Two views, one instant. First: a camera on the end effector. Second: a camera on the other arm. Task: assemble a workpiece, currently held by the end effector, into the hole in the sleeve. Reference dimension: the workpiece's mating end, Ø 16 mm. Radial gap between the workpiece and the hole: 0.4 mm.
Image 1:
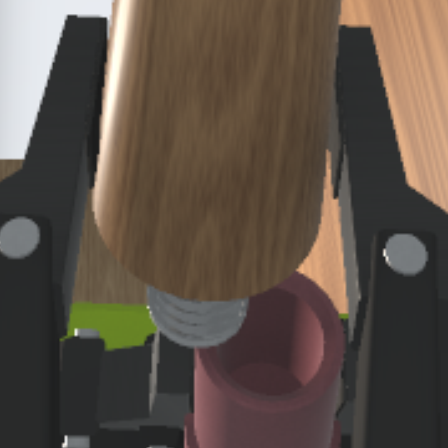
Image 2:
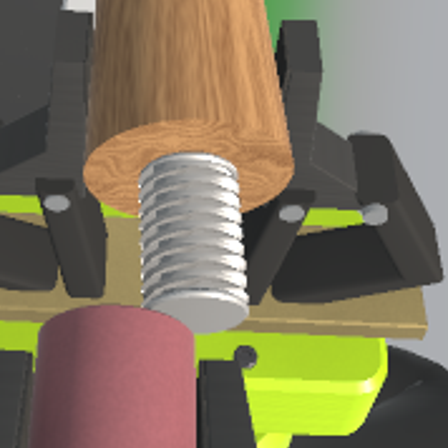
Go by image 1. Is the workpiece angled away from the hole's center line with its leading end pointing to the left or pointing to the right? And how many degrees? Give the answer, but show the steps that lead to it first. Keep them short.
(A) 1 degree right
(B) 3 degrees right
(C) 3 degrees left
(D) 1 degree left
Leading end at [197, 301]
50 mm back along its center line: [221, 56]
If it were straight, that would be at [202, 73]
The difference has a component of 17.6 px to the right
At about 7.64 px/mm, that's 17.6 / 7.64 = 2.3 mm
Its rear end leans asin(2.3 / 50) = 3° that way, so its leading end points to the left
=> C

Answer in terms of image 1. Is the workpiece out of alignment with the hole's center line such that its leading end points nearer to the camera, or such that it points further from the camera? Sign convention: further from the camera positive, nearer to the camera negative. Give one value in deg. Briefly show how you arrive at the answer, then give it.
If it were straight, the workpiece would be seen about 31° from end-on
It's seen about 35° from end-on
Its rear end leans 35 - 31 = 4° further from the camera, so its leading end points nearer to the camera
=> -4

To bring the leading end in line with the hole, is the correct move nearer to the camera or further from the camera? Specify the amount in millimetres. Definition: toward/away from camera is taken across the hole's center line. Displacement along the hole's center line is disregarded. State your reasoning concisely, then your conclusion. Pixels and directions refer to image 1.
Image 1: leading end at [197, 301], hole at [270, 332]
Image 2: leading end at [195, 316], hole at [116, 338]
Let g be the gap along the axis, d the offset away from image 1's camera, and s the offset to the right in image 1
s ≈ -11.4 mm
In image 1 it looks 2.8 mm out along the axis: 0.51 g + 0.86 d + 0.05 s = 2.8
In image 2 it looks 3.6 mm out along the axis: 0.91 g + 0.41 d - 0.02 s = 3.6
Solving: g = 2.6 mm, d = 2.3 mm
=> nearer, 2.3 mm
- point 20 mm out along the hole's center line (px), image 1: [276, 251]
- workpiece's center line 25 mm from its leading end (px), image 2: [187, 165]
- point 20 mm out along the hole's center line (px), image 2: [121, 218]
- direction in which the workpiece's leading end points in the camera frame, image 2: [0.01, 0.82, -0.57]
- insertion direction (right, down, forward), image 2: [-0.04, 0.78, -0.62]
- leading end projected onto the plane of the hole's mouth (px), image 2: [195, 333]
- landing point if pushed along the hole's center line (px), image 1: [197, 311]

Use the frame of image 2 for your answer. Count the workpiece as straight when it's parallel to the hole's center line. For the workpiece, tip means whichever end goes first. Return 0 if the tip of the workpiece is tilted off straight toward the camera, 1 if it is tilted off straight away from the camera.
1

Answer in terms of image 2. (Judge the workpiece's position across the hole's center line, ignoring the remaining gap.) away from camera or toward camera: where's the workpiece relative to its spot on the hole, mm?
toward camera, 2.3 mm

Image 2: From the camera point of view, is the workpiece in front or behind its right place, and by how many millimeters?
In front, 2.3 mm
